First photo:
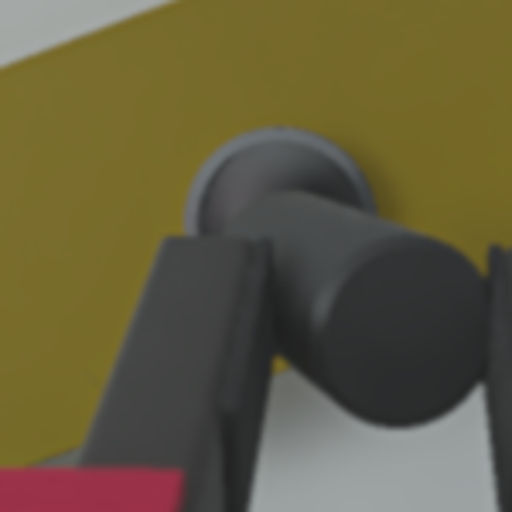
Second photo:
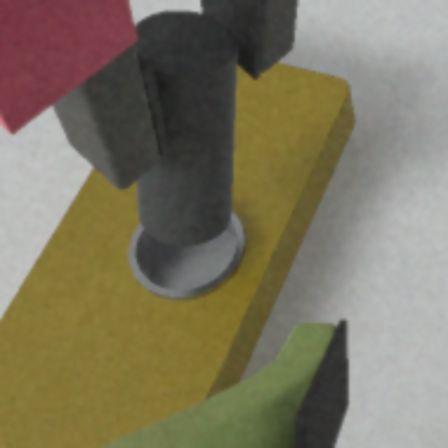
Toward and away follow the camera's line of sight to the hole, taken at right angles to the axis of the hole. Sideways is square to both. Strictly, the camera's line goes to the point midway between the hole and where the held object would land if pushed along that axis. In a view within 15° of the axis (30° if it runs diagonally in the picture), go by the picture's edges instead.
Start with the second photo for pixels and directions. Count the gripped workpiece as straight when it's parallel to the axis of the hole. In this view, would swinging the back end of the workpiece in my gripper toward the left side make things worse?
No
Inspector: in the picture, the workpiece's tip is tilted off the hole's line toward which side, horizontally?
Left
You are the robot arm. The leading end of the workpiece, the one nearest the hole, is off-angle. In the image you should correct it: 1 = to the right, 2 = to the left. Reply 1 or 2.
1
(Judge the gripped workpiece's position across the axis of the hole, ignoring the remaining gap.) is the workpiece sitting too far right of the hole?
yes
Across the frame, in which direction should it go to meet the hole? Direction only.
left
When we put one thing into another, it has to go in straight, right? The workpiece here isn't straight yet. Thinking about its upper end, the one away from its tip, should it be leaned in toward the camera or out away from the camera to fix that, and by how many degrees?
In toward the camera, 6 degrees.
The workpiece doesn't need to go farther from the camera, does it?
Yes, it does.
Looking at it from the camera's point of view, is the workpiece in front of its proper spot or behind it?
front
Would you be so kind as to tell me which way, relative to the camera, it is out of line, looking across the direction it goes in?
Toward the camera
